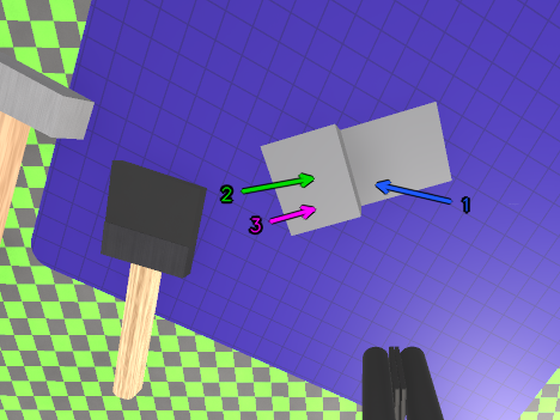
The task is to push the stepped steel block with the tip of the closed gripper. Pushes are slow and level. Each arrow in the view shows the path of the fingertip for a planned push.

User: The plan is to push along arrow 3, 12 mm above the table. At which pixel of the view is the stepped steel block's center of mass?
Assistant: [338, 173]

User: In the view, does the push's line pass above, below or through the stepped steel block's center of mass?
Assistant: Below it

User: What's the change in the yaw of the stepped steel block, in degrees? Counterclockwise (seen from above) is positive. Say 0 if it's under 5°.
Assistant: 17
